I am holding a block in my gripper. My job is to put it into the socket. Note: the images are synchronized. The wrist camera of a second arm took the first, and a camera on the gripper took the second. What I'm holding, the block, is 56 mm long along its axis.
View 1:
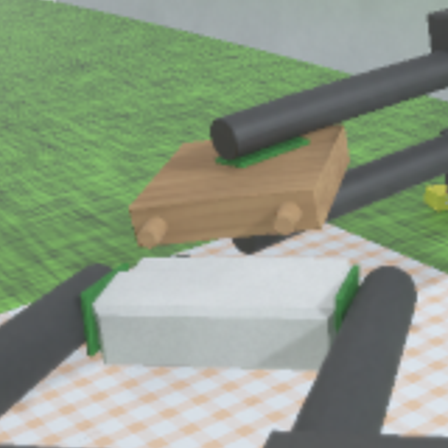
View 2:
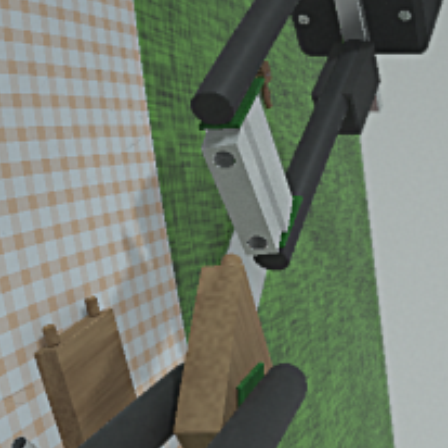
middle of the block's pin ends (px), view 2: x=244, y=299

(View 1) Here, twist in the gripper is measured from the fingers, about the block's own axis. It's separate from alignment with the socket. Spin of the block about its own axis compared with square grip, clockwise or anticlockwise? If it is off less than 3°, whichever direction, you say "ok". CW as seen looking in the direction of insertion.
ok
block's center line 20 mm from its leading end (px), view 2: x=236, y=357
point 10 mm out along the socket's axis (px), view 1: x=255, y=260
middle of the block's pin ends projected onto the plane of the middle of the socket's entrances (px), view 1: x=183, y=277
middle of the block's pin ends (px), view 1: x=213, y=232

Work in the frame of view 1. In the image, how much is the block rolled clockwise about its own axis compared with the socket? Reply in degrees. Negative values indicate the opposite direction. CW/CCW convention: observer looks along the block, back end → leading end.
6
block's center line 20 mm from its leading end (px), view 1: x=234, y=199
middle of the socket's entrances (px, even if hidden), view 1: x=245, y=279
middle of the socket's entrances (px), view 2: x=241, y=203
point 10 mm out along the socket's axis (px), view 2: x=236, y=228
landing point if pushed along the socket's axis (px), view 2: x=256, y=235

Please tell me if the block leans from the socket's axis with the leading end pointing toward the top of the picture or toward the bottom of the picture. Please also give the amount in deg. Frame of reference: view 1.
2° down

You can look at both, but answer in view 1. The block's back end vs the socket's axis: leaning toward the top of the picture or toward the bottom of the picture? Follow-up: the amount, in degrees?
2° up
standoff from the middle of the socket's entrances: 24.9 mm
